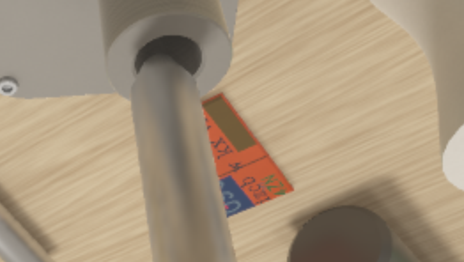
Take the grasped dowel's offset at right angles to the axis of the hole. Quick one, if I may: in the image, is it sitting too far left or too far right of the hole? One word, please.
left

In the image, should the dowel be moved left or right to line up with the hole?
Right

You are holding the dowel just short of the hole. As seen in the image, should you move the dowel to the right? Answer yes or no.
Yes

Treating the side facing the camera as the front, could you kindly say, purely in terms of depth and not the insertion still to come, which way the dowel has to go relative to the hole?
Toward the back

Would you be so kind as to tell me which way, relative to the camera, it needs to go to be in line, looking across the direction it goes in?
Away from the camera
